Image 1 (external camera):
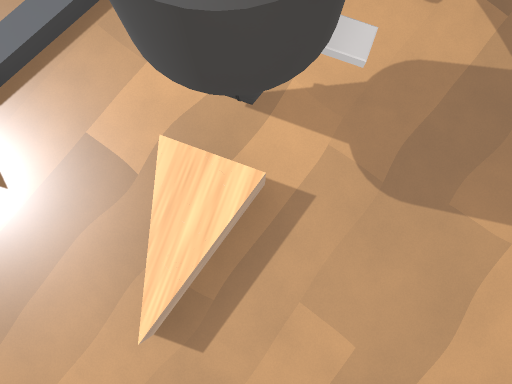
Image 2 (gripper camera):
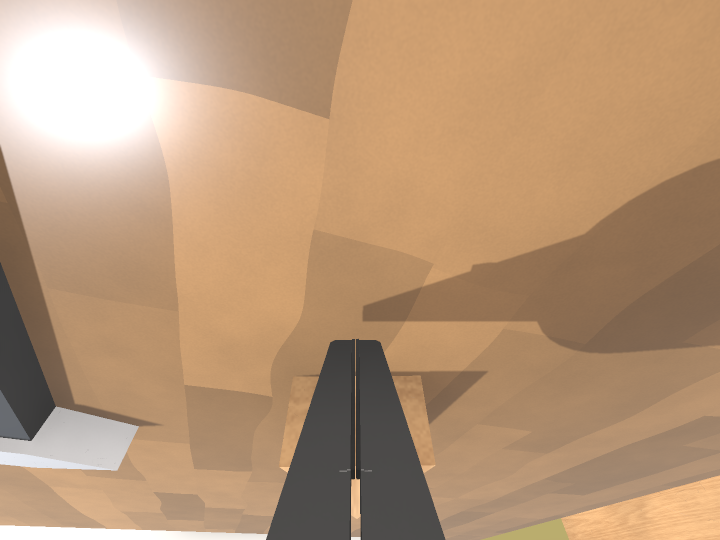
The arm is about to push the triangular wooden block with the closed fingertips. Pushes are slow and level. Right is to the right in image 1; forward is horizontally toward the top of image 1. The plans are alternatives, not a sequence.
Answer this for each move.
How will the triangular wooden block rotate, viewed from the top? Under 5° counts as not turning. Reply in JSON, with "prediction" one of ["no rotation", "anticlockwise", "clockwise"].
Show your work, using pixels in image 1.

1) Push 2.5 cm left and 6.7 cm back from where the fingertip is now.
Center of mass: (193, 218)
Path: (241, 94) to (194, 215)
Looking along the push, its line passes 0.1 cm right of the center of mass.
That leaves almost no lever to turn it.
Answer: {"prediction": "no rotation"}

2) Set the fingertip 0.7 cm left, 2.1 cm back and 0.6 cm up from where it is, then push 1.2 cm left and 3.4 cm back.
Center of mass: (193, 218)
Path: (228, 127) to (203, 190)
The line of the push goes through the center of mass.
That leaves almost no lever to turn it.
Answer: {"prediction": "no rotation"}

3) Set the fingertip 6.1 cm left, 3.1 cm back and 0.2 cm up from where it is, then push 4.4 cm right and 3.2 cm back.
Center of mass: (193, 218)
Path: (127, 149) to (208, 208)
Looking along the push, its line passes 0.9 cm left of the center of mass.
Pushing on the left turns it clockwise.
Answer: {"prediction": "clockwise"}

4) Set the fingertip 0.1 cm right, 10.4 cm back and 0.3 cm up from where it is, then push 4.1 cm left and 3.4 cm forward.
Center of mass: (193, 218)
Path: (242, 286) to (164, 220)
Looking along the push, its line passes 1.1 cm left of the center of mass.
Pushing on the left turns it clockwise.
Answer: {"prediction": "clockwise"}

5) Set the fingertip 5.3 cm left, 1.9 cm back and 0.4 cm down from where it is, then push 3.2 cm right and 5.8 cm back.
Center of mass: (193, 218)
Path: (146, 130) to (203, 235)
The line of the push goes through the center of mass.
The fingertip meets that side 57° from head-on, so it slides along it, and the force ends up left of the center of mass.
That turns it clockwise.
Answer: {"prediction": "clockwise"}

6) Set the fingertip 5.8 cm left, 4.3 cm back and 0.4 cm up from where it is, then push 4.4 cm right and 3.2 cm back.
Center of mass: (193, 218)
Path: (131, 169) to (213, 229)
Looking along the push, its line passes 0.1 cm left of the center of mass.
The fingertip meets that side 32° from head-on, so it slides along it, and the force ends up left of the center of mass.
That turns it clockwise.
Answer: {"prediction": "clockwise"}
